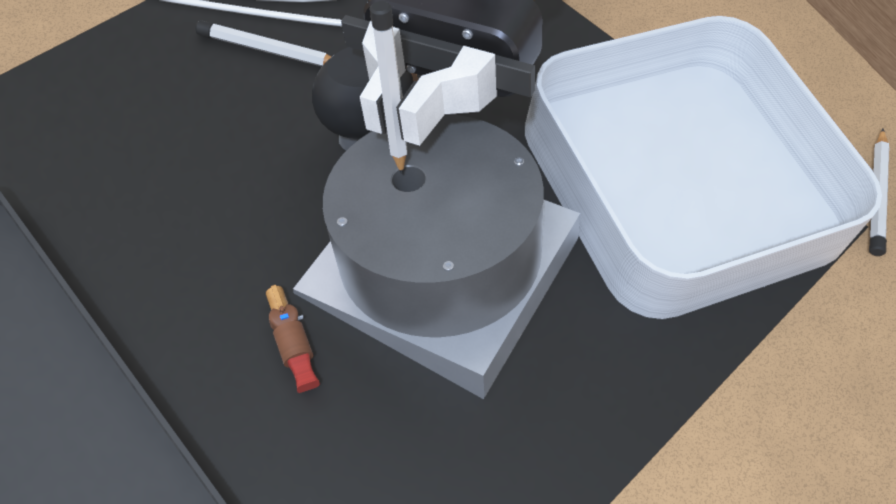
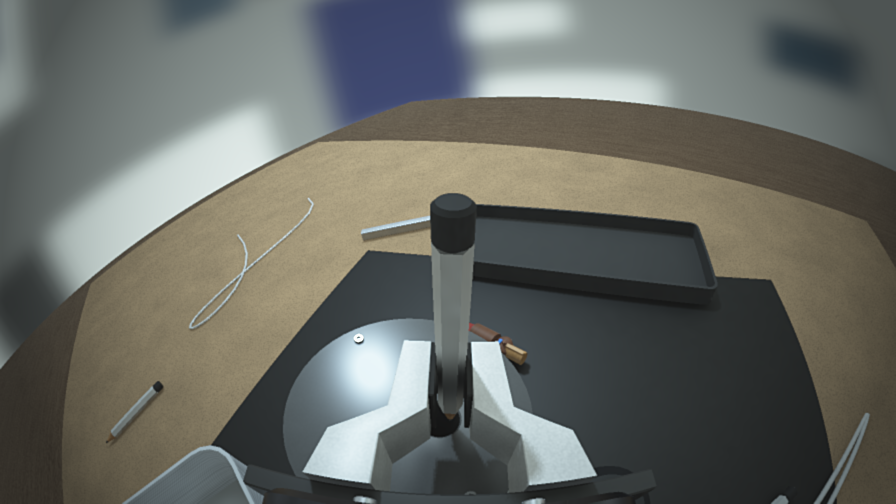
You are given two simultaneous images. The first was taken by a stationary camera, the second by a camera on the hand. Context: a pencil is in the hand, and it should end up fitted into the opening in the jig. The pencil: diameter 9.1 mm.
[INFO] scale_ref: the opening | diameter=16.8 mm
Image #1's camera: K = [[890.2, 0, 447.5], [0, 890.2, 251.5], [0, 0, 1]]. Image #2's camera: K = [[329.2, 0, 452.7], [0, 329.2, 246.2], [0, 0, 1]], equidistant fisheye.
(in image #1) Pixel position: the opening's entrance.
(408, 178)
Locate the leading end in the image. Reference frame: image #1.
(401, 173)
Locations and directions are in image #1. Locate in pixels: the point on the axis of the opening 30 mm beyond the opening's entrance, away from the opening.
(402, 135)
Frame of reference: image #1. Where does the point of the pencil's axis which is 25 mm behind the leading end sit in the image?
(396, 136)
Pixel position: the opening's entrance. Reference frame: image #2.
(439, 418)
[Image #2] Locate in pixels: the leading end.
(450, 419)
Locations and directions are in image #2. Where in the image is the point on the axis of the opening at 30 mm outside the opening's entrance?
(438, 382)
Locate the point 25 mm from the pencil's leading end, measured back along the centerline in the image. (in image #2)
(450, 392)
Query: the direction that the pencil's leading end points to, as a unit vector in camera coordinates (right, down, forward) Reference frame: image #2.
[-0.01, 0.80, 0.60]
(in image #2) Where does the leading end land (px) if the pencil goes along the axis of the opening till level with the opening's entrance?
(450, 420)
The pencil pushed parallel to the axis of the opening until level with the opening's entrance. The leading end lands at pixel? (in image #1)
(401, 174)
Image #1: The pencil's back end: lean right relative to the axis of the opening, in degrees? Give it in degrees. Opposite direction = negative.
1
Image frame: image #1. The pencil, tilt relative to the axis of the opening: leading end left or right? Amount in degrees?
1° left
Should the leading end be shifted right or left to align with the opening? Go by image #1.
right
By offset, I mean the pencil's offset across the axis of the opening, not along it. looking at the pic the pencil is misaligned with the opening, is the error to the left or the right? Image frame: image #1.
to the left
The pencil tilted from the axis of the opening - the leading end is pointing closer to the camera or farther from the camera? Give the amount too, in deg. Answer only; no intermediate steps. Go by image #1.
2° closer
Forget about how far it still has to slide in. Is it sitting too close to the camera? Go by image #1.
No
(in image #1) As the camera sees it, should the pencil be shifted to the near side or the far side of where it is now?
the near side
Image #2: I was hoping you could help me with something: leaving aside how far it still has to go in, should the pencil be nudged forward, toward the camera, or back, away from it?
back
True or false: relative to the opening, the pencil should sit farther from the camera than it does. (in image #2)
True
